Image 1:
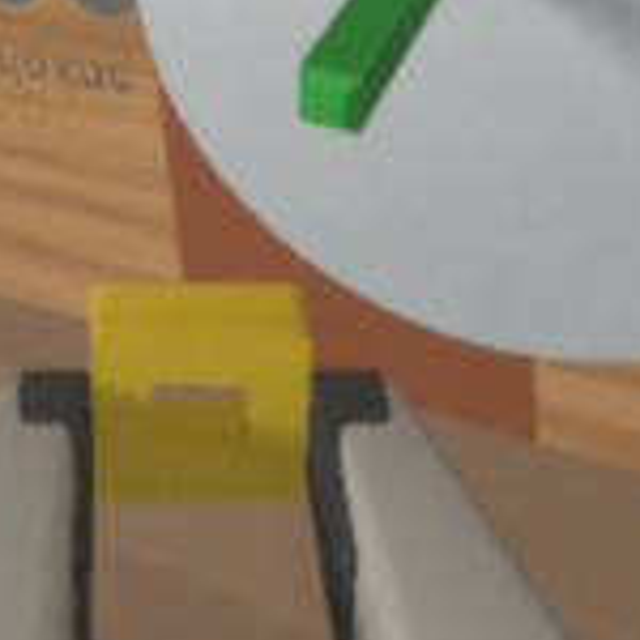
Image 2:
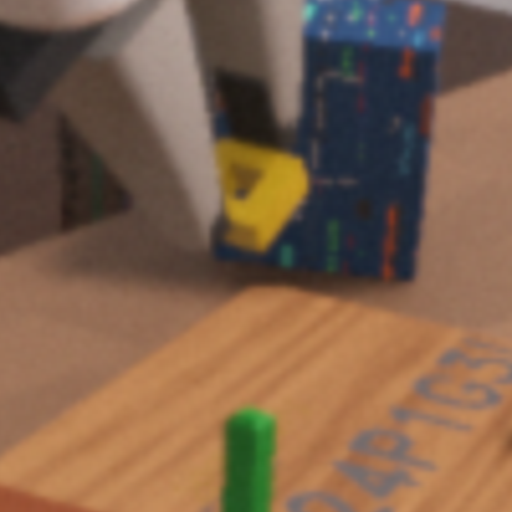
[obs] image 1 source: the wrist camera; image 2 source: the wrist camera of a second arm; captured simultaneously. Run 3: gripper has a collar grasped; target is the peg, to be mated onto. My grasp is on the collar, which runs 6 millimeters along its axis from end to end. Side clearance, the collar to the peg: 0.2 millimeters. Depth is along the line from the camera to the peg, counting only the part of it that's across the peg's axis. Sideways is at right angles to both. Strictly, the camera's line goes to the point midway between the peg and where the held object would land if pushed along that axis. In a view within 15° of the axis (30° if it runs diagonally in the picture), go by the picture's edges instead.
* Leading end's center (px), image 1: (195, 363)
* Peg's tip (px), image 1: (325, 106)
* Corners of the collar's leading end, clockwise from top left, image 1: (92, 281), (300, 280), (293, 441), (96, 441)
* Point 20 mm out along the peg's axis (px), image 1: (253, 216)
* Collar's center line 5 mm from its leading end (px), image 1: (199, 413)
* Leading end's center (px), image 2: (245, 208)
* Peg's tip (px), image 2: (251, 412)
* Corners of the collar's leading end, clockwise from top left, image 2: (228, 165), (310, 187), (262, 253), (179, 229)
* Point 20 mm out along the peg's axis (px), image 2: (256, 304)
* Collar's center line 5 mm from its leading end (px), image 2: (238, 185)
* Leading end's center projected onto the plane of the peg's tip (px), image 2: (236, 412)
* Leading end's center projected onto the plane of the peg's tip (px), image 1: (341, 126)
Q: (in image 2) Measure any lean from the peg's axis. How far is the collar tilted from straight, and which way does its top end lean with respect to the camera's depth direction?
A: 24 degrees, top end toward the camera
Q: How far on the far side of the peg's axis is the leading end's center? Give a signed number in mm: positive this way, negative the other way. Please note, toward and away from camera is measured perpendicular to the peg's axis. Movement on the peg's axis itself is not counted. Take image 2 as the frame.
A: -0.5
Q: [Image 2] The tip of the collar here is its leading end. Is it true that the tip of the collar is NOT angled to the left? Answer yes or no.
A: yes
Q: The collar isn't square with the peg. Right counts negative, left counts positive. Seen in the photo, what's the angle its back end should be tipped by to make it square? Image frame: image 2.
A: -15°
